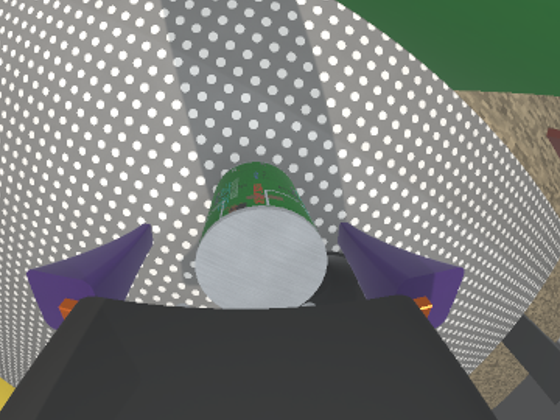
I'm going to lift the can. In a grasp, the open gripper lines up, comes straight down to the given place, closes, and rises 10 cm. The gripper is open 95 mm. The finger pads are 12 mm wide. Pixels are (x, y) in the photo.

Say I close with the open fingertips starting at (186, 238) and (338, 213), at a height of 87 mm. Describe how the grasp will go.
It's held firmly, and lifts cleanly.
